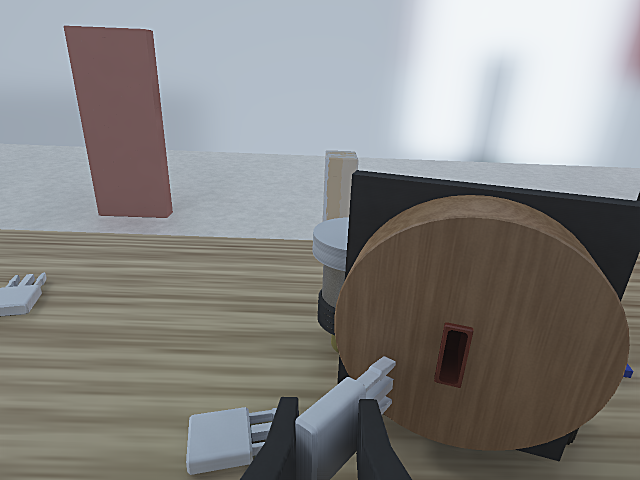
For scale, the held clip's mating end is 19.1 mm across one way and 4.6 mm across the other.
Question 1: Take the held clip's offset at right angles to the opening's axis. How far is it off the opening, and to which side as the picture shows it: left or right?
20 mm to the left
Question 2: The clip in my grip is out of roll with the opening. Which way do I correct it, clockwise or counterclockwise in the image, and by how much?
Clockwise, by 3°.
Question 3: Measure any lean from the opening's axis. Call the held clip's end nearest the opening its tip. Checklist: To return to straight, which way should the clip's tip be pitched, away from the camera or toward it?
The tip should be pitched 3° toward the camera.
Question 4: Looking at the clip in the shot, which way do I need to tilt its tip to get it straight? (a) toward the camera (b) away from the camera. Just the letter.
a
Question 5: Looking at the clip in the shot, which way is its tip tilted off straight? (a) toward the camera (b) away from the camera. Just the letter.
b
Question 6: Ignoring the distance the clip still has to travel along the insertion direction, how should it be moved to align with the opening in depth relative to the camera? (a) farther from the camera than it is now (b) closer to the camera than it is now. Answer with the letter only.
b
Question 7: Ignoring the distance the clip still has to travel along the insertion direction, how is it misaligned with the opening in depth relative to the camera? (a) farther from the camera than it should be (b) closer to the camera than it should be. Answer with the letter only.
a
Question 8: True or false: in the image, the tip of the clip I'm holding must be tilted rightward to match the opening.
False
